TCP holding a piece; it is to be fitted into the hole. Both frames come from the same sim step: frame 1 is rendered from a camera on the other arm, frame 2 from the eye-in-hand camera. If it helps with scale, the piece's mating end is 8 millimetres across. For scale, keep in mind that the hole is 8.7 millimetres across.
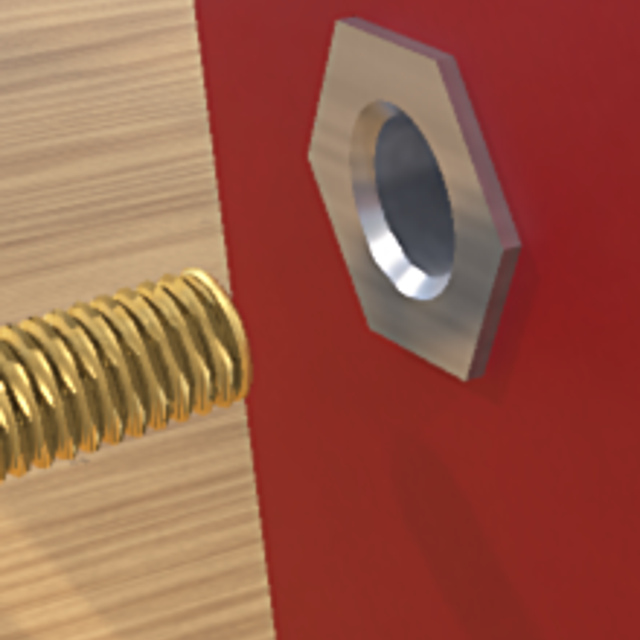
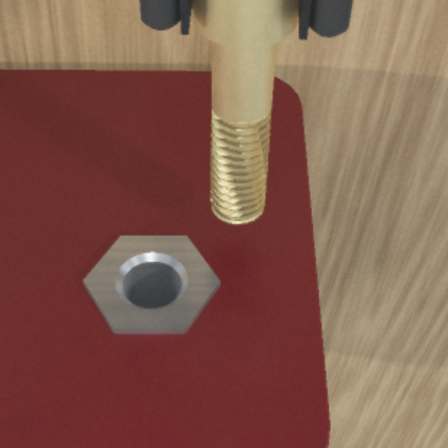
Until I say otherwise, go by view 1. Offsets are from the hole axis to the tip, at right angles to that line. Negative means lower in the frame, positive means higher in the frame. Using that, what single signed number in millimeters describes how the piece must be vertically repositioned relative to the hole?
+4 mm
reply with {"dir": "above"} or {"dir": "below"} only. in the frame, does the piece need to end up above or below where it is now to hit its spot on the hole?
{"dir": "above"}
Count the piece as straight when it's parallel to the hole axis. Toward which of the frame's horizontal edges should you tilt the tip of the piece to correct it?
Toward the bottom edge
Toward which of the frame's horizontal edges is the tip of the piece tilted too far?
Toward the top edge
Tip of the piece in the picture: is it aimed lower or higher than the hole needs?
higher
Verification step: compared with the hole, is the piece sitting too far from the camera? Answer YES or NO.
YES
